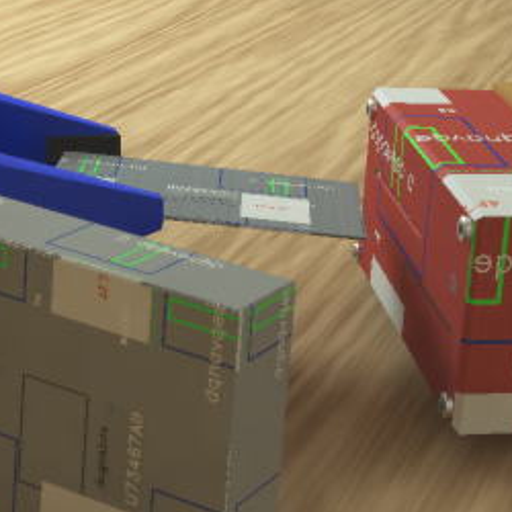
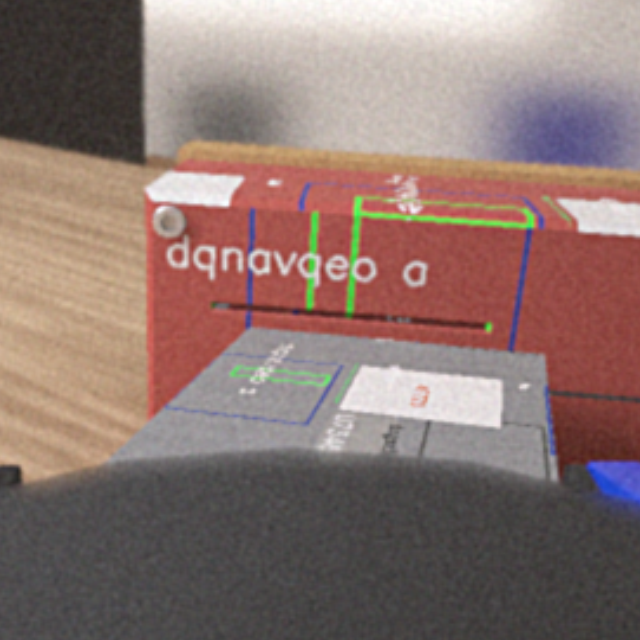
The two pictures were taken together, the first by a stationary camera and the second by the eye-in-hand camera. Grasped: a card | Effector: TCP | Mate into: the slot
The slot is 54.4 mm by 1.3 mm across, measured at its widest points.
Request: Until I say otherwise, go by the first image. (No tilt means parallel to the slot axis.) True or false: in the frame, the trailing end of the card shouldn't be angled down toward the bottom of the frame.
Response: False

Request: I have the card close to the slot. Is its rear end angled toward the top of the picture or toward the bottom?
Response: Top
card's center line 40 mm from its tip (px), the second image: (348, 431)
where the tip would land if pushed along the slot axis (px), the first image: (403, 210)

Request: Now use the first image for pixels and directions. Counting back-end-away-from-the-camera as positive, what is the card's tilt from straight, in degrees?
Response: 9 degrees

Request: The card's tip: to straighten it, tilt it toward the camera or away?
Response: Away, by 9°.
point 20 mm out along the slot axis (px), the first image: (328, 201)
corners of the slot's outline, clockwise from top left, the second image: (219, 303), (482, 324), (481, 330), (218, 309)
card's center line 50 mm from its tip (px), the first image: (183, 190)
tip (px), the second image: (390, 342)
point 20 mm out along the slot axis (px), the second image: (346, 356)
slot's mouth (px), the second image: (349, 317)

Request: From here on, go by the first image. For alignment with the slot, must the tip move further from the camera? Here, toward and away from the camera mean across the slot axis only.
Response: yes

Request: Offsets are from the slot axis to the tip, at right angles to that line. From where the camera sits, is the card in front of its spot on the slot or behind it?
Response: in front
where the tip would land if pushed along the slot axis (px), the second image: (388, 320)
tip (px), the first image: (362, 210)
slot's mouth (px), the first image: (396, 201)
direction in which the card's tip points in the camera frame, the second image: [0.26, -0.27, 0.93]

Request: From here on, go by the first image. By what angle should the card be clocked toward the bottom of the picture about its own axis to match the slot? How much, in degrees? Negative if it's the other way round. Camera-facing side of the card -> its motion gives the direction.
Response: 3
